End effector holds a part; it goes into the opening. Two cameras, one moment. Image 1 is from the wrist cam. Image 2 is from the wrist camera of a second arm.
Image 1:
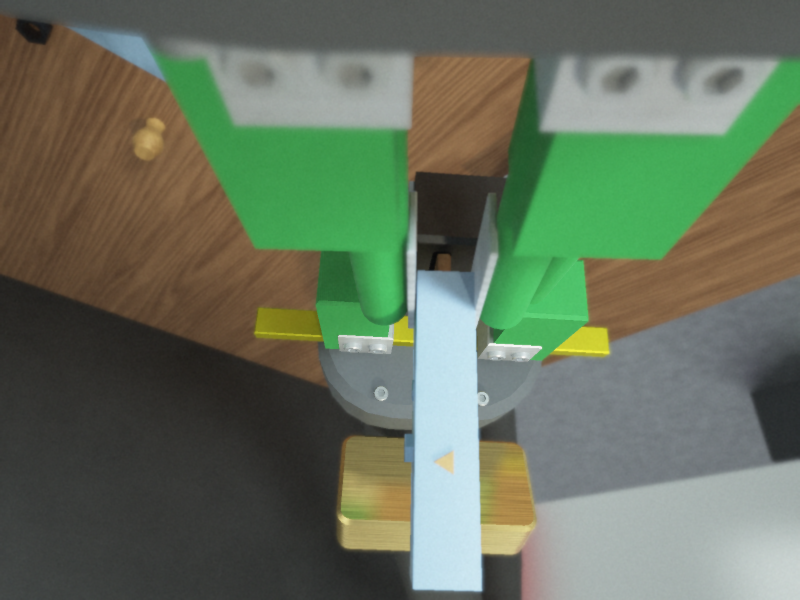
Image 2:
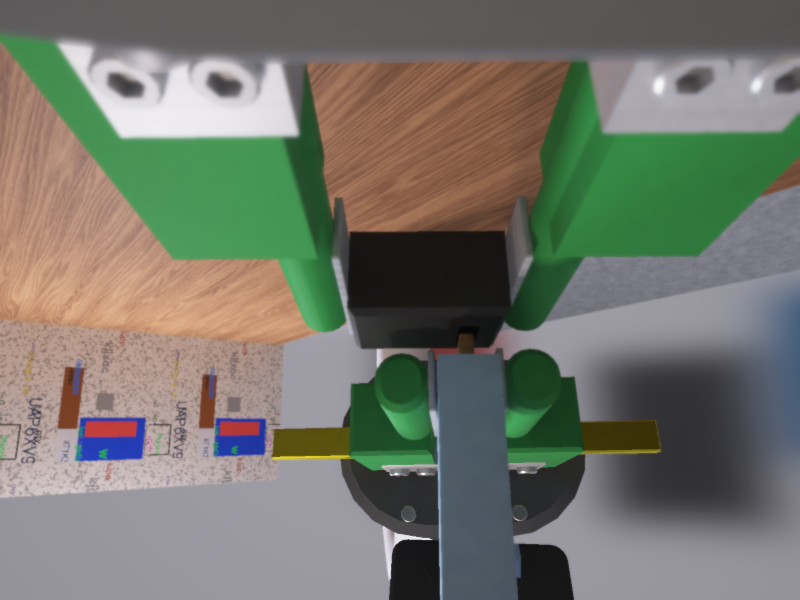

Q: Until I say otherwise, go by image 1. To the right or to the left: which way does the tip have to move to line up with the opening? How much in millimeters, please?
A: 0.5 mm left
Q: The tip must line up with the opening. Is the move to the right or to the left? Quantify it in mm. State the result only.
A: 0.5 mm left
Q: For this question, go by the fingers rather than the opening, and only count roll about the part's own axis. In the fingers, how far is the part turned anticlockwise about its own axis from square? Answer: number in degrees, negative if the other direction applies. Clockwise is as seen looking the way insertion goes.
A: -2.3
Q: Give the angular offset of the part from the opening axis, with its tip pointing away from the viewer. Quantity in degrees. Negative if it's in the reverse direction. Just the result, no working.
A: -3.3
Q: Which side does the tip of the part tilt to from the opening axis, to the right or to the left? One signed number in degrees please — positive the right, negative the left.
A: -0.6
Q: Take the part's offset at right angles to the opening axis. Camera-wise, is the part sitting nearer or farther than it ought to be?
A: nearer
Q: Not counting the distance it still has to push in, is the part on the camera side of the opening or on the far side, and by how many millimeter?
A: On the camera side, 1.7 mm.
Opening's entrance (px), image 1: (439, 262)
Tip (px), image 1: (442, 262)
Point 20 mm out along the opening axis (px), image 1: (438, 352)
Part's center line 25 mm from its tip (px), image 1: (442, 381)
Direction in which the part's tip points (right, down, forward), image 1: [0.02, -0.94, 0.33]
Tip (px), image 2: (465, 342)
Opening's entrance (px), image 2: (467, 334)
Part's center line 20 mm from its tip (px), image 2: (469, 448)
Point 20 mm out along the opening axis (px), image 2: (473, 443)
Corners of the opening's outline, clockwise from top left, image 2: (459, 326), (481, 325), (474, 343), (454, 343)
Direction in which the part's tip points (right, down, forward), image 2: [0.01, -0.90, 0.43]
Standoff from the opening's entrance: 0.8 mm
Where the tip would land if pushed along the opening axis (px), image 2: (464, 338)
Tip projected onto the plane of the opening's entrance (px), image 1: (442, 258)
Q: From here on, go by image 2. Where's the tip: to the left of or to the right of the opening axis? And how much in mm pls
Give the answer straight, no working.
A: 0.5 mm left
